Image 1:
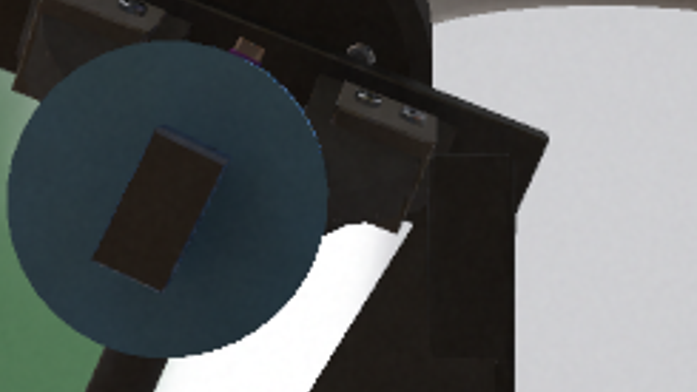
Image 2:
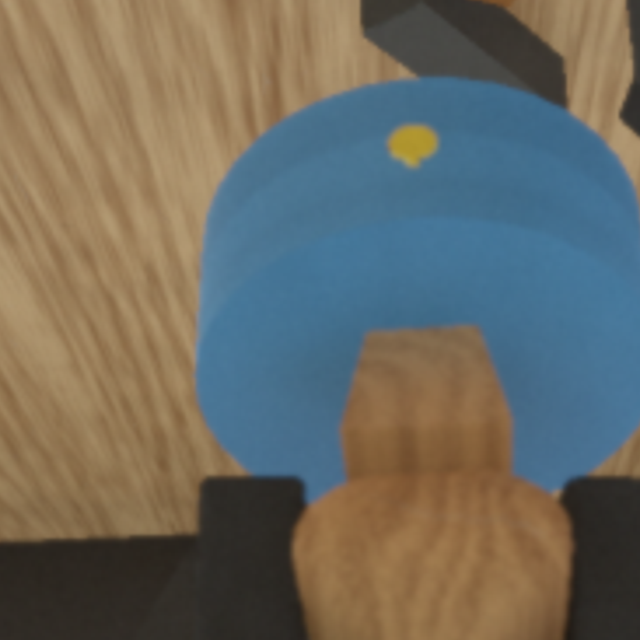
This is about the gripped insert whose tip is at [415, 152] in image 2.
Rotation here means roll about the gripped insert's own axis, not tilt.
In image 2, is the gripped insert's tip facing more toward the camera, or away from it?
away
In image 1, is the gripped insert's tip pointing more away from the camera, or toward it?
toward
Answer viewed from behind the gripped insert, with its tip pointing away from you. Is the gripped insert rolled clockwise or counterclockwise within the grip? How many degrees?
5° counterclockwise
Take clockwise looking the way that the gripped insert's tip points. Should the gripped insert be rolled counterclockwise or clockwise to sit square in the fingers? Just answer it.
clockwise
